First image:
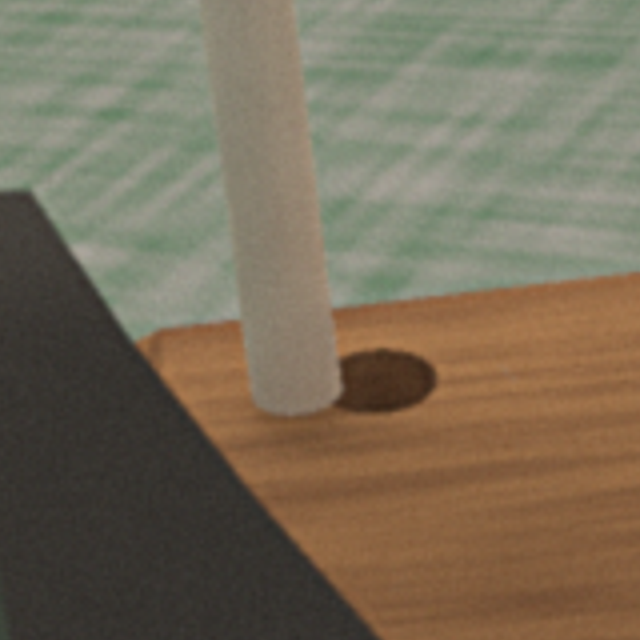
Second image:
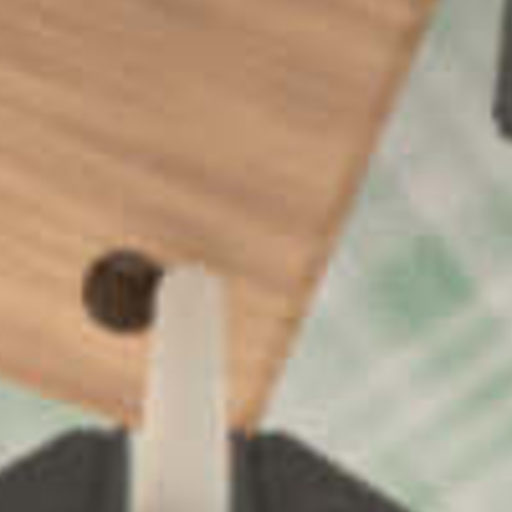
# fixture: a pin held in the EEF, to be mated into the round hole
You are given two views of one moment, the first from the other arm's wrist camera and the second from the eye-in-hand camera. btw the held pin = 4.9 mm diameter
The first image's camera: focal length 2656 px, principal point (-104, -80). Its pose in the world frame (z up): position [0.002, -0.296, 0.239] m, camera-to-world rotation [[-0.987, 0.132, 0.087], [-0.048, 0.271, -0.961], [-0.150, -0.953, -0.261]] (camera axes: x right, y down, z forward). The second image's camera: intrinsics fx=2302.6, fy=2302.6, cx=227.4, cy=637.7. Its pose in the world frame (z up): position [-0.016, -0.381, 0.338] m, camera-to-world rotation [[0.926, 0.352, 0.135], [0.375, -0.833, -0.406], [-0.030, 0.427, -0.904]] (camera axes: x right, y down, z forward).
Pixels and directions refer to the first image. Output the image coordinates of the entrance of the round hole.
(377, 381)
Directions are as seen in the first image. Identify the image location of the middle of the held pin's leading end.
(296, 391)
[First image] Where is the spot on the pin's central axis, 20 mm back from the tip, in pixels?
(253, 59)
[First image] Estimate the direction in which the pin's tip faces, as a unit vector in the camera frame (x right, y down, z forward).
[0.16, 0.93, 0.33]
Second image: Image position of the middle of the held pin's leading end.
(190, 297)
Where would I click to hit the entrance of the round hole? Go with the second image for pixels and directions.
(125, 292)
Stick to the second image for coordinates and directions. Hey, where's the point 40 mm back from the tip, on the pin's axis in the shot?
(182, 457)
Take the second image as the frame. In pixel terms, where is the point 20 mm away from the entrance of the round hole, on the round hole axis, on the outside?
(116, 347)
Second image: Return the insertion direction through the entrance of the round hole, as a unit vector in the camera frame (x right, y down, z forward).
[-0.01, -0.33, 0.94]
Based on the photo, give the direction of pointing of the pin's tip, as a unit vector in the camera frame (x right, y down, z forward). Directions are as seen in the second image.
[0.00, -0.37, 0.93]
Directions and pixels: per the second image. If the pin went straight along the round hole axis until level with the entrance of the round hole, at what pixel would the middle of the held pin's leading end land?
(190, 295)
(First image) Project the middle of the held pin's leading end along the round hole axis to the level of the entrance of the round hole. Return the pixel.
(298, 406)
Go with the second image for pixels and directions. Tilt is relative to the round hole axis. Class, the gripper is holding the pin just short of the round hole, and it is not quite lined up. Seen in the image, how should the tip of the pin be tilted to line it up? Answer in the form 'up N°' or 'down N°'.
down 3°
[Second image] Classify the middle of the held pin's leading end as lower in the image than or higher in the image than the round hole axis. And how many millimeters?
Lower, 0.3 mm
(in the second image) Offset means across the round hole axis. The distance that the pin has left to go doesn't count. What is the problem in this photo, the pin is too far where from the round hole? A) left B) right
B
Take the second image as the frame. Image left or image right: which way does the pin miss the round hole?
Image right
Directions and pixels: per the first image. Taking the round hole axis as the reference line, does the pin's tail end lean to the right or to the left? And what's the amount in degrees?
Left, 1 deg
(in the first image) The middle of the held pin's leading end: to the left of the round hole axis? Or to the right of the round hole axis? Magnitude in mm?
Left, 4.5 mm
